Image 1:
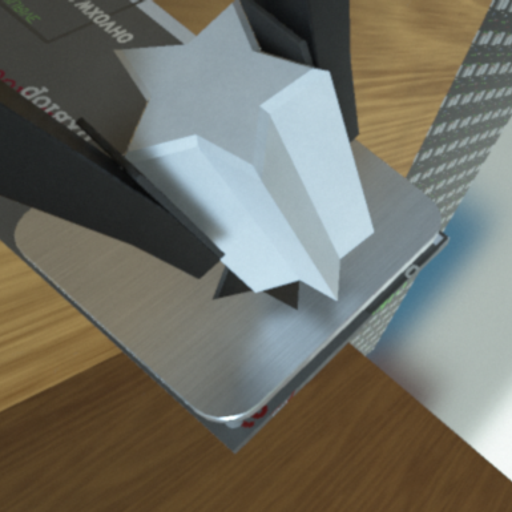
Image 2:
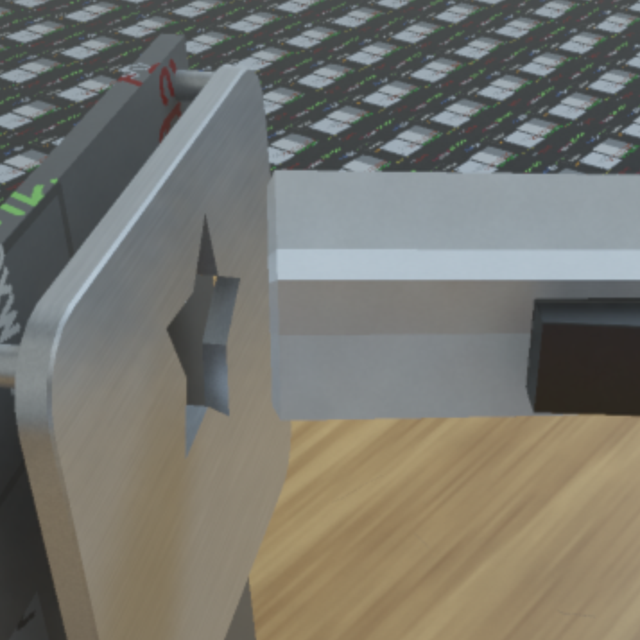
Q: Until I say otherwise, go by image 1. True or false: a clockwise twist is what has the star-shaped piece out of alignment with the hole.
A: True
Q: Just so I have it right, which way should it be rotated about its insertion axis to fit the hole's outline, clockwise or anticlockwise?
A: Anticlockwise
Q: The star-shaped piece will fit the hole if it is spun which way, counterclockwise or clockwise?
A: counterclockwise
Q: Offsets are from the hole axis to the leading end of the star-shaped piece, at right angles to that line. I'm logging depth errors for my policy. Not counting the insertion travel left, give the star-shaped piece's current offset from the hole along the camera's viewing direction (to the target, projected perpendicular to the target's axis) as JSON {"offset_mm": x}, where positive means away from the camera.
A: {"offset_mm": -5.1}
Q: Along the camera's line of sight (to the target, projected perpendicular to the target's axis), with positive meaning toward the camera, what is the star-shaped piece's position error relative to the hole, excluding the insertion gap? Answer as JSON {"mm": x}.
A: {"mm": 5.1}
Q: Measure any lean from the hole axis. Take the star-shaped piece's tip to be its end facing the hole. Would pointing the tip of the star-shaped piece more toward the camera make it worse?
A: No
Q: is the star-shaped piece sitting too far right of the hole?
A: yes
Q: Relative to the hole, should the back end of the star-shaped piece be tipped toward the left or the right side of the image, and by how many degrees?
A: Toward the right side, 13 degrees
